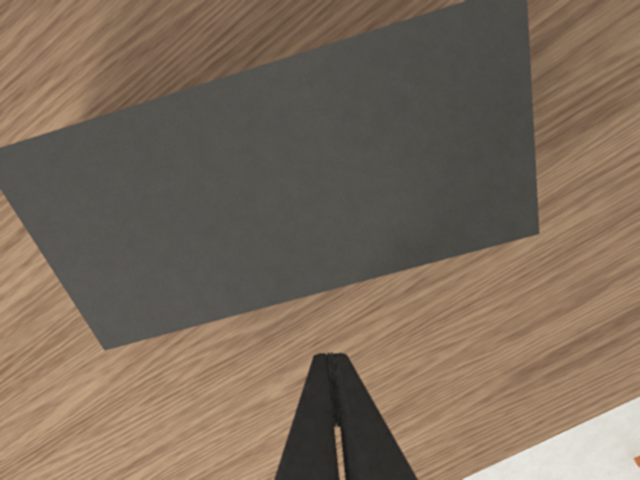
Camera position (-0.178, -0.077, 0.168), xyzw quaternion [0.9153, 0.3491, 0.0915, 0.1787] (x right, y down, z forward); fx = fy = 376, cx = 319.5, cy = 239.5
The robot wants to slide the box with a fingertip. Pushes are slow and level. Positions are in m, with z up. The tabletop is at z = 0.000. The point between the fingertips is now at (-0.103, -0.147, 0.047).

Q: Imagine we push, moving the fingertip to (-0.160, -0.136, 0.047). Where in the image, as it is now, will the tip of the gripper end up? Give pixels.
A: (231, 254)

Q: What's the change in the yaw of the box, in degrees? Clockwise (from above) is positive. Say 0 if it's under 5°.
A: 16

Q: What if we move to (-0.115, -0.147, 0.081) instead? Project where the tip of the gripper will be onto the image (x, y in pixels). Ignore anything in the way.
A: (308, 408)

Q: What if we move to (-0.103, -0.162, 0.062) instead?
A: (306, 408)

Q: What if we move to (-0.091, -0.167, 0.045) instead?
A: (318, 395)

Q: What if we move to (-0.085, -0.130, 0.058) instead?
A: (395, 372)

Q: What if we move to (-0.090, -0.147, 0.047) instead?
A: (352, 372)
